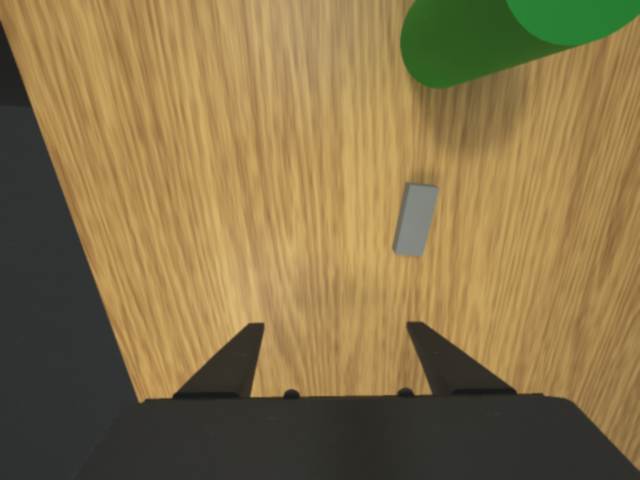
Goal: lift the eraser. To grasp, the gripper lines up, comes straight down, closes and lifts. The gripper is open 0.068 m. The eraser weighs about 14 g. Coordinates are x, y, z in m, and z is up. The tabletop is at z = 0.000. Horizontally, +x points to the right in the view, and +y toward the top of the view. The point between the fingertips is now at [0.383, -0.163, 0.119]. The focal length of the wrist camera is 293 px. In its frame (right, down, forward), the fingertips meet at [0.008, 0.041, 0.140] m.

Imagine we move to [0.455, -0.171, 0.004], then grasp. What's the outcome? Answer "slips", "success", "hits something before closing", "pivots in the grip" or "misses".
success

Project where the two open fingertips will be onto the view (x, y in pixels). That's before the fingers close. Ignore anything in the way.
[370, 248] and [449, 248]

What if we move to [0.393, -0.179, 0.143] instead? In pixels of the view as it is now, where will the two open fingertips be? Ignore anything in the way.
[281, 393] and [442, 391]

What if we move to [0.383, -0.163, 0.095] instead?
[271, 298] and [393, 298]

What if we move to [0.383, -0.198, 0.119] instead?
[268, 380] and [399, 379]

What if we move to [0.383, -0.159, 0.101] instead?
[269, 297] and [397, 296]
